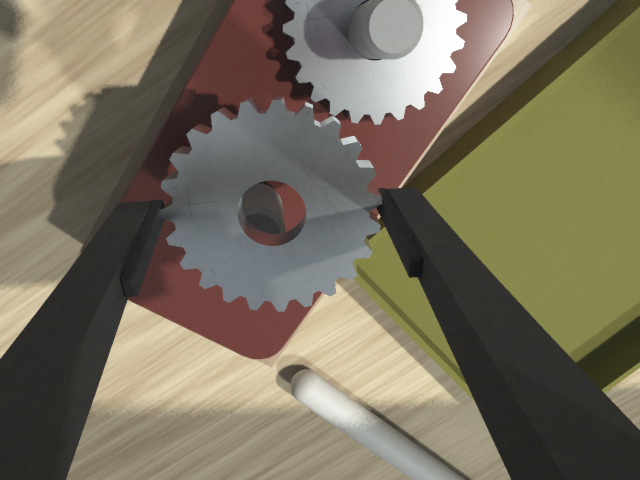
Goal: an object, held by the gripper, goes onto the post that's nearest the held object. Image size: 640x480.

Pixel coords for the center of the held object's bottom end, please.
x=274, y=203
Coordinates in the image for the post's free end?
x=257, y=235
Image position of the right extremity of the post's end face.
x=280, y=235
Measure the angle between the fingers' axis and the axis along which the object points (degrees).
10.6
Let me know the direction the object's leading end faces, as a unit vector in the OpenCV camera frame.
[-0.02, -0.36, 0.93]
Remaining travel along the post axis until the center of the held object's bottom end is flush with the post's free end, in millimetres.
6.1 mm
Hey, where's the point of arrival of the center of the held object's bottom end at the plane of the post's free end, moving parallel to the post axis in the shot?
x=273, y=196
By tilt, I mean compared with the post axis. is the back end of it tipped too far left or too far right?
left
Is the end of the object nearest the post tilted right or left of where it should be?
right
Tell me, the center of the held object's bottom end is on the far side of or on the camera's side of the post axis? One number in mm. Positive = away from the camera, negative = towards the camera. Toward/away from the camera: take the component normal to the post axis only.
-9.6
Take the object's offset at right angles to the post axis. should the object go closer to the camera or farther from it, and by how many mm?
farther from the camera, 9.6 mm
